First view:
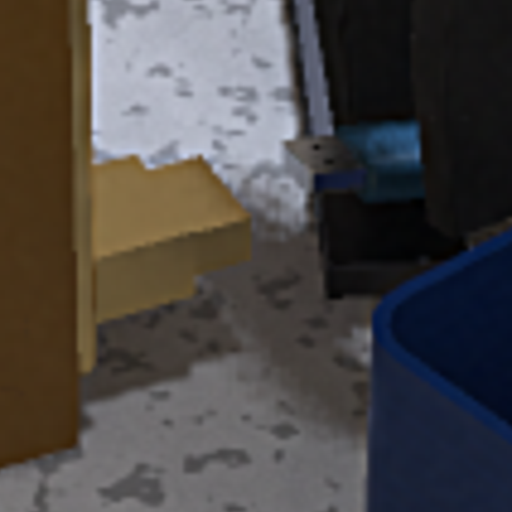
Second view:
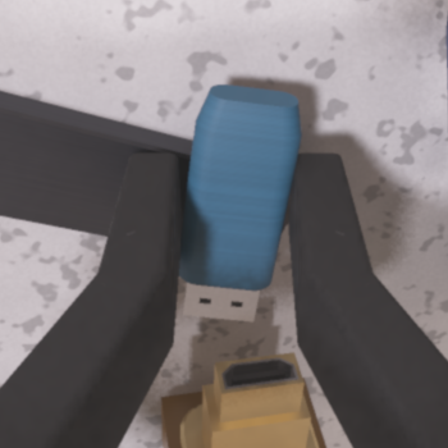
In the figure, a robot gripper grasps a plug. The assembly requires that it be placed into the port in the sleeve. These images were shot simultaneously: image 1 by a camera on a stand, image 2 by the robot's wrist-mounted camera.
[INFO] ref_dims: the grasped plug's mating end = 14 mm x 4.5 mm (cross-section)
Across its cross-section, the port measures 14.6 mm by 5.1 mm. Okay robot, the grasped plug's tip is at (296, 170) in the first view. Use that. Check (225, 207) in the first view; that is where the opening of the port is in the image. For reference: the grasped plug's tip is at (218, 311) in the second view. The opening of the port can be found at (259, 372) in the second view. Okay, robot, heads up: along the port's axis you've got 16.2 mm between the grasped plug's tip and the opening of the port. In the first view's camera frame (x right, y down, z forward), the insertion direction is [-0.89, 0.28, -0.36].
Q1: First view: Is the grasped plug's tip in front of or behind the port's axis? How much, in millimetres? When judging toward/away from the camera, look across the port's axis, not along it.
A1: behind, 9.0 mm

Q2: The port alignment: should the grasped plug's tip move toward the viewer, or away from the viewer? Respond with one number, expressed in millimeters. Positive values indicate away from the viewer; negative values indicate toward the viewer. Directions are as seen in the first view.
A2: -9.0

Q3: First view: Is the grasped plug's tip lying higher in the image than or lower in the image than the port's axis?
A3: higher

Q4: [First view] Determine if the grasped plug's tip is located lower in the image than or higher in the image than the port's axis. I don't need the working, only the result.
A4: higher

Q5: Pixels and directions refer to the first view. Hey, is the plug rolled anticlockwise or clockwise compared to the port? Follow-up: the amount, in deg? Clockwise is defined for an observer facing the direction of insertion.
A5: clockwise, 11°

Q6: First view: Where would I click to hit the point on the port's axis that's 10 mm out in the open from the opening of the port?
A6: (285, 190)

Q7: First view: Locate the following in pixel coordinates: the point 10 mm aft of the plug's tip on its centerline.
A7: (356, 164)

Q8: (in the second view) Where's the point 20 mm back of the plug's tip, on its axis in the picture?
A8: (232, 229)

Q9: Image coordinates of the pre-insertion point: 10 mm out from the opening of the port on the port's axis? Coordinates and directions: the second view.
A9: (262, 341)

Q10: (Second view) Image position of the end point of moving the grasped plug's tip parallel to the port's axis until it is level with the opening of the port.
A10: (216, 363)

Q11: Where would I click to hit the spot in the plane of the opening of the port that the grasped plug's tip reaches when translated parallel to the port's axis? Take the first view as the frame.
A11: (201, 196)

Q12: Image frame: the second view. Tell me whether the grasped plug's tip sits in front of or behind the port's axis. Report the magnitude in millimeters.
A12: behind, 1.4 mm

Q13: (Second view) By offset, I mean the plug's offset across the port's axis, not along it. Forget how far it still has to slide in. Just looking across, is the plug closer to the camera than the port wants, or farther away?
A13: farther away
